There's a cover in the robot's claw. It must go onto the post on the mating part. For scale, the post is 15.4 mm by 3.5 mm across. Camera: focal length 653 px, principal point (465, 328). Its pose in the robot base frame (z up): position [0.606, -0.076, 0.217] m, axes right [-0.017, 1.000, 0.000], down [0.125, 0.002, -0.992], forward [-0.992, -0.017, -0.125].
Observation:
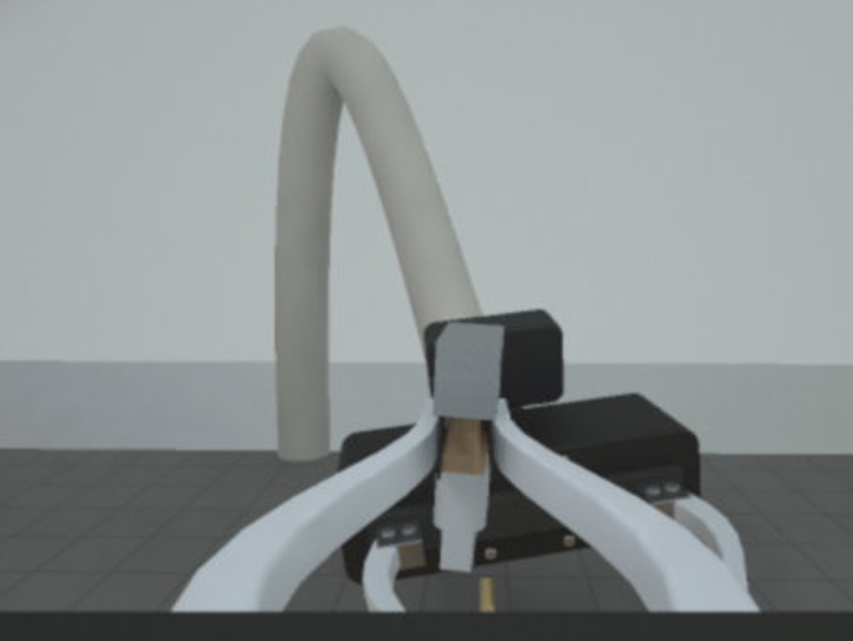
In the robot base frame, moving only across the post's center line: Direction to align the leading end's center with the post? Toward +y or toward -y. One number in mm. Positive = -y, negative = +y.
-7
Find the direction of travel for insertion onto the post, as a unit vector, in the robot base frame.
[0.00, 0.00, -1.00]
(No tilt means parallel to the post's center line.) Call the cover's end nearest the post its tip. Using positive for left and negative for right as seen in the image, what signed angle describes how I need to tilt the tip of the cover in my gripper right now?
-3.5°
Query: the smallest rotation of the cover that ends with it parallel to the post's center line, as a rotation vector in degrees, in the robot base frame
[4, -3, 0]
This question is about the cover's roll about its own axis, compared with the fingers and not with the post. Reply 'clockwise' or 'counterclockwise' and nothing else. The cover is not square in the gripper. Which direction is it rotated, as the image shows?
clockwise
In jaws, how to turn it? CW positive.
-4.7°
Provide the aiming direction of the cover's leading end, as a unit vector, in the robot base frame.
[-0.06, -0.06, -1.00]
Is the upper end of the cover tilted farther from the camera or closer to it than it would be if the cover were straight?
closer
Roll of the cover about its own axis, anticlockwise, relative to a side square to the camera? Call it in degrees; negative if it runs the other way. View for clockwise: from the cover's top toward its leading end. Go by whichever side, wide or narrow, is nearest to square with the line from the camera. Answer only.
-3.4
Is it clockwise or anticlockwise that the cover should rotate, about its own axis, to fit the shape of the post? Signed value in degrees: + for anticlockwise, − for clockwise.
+4.6
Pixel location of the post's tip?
(486, 591)
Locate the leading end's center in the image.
(458, 550)
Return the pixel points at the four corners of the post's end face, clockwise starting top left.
(481, 577), (491, 577), (493, 607), (482, 607)
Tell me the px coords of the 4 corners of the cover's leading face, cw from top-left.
(448, 530), (476, 533), (470, 572), (439, 569)
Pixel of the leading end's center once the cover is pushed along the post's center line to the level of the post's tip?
(459, 591)
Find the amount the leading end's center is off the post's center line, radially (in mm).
7 mm
